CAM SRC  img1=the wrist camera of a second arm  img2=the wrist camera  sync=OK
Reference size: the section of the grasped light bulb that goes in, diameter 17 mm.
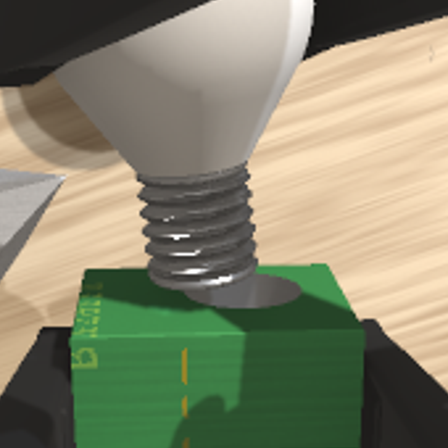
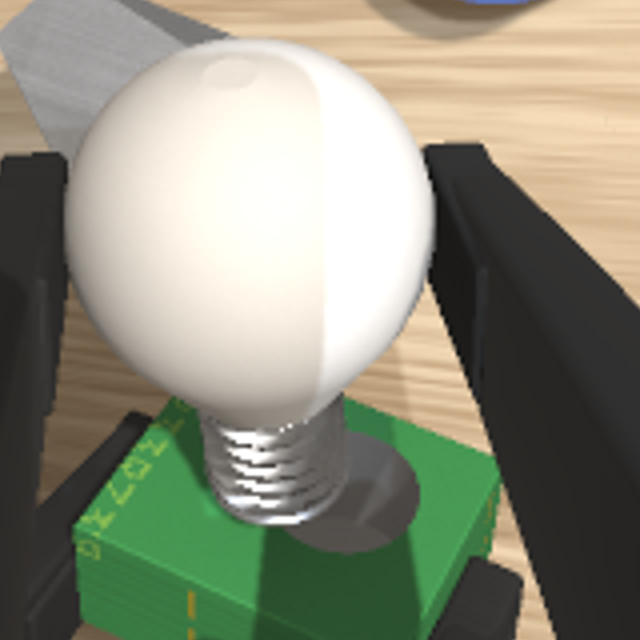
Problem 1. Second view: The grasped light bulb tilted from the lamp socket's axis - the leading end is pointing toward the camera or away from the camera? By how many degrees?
0°

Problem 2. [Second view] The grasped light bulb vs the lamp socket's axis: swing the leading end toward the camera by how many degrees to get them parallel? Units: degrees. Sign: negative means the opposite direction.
0

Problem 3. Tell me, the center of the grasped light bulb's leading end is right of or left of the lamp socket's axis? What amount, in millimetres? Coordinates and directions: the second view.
7.7 mm left

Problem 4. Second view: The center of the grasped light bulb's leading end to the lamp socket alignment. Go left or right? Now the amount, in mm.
7.7 mm right

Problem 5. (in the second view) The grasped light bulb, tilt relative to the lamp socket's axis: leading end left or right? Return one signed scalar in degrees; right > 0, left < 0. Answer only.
+6

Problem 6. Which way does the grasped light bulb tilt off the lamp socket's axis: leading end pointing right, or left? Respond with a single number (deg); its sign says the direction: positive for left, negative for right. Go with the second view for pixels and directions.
-6
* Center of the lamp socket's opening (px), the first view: [242, 289]
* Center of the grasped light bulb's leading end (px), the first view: [203, 272]
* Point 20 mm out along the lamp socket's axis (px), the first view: [243, 161]
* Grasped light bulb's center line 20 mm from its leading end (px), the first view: [189, 140]
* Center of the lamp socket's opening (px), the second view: [342, 489]
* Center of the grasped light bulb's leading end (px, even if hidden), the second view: [278, 473]
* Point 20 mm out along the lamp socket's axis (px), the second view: [351, 374]
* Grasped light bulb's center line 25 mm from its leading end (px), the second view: [260, 320]
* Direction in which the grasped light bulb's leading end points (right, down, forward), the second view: [0.09, 0.79, 0.61]
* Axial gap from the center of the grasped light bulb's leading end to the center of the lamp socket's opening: 4.3 mm
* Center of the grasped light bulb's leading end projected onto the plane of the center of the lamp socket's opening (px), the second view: [278, 496]
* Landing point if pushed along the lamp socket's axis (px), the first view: [203, 299]

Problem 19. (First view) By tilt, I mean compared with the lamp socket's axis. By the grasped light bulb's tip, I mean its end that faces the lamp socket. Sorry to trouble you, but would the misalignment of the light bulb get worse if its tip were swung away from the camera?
Yes

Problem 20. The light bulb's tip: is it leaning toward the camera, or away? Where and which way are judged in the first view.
away

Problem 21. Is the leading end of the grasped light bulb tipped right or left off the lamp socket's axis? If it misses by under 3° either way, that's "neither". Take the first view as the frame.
Right

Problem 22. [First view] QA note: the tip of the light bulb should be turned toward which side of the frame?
Left

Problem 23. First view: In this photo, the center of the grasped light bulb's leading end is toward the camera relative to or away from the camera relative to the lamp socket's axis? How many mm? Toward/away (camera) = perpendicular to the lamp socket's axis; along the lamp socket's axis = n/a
5.1 mm toward

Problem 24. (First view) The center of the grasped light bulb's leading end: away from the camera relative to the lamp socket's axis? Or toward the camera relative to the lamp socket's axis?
Toward
